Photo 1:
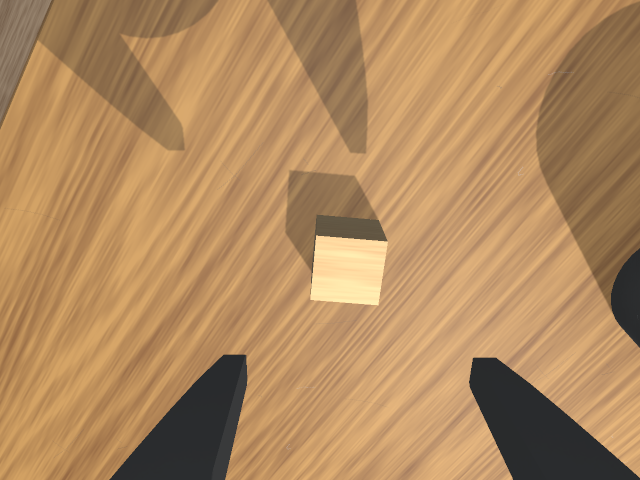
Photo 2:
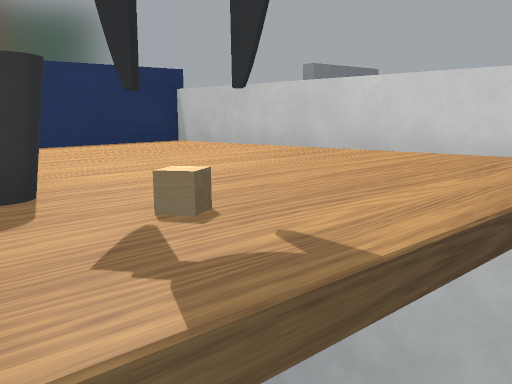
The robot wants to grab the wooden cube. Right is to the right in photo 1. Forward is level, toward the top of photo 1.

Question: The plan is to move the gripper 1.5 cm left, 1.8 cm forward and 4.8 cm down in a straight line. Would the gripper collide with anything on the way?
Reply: No
